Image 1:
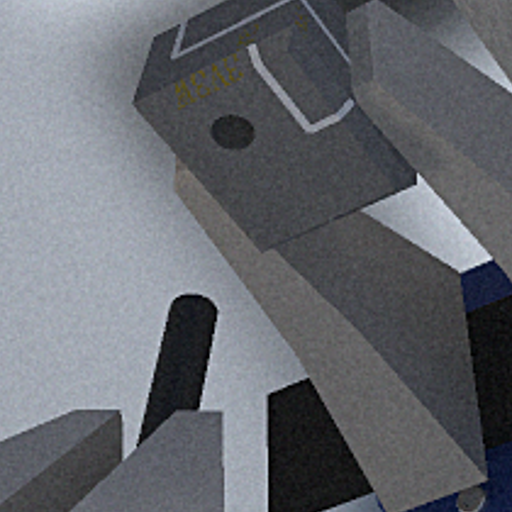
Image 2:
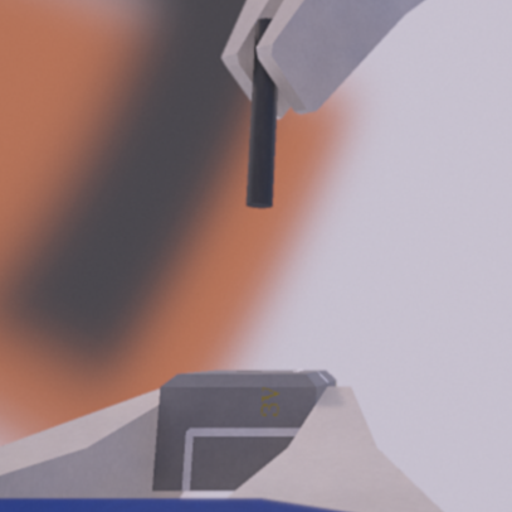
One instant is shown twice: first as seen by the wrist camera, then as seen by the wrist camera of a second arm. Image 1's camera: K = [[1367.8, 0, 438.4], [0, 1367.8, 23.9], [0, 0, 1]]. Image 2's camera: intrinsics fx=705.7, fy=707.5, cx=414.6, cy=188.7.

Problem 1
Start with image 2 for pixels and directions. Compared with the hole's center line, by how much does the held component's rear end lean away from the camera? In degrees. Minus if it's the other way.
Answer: 0
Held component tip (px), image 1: x=193, y=311
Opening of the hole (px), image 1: x=232, y=132
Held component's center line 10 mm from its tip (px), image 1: x=177, y=388
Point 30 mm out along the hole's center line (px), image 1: x=192, y=318
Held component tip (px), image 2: x=259, y=205
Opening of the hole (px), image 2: x=251, y=370
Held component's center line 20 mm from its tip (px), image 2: x=264, y=101
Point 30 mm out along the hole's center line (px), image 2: x=259, y=200
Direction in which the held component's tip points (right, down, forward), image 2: [0.00, 0.97, -0.22]
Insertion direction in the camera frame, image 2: [0.00, 0.97, -0.22]
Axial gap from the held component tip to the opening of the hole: 29.0 mm
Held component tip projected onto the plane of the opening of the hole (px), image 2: x=251, y=370
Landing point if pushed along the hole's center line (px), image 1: x=232, y=132
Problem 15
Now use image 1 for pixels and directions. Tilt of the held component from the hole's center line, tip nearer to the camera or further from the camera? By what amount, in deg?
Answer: 0°
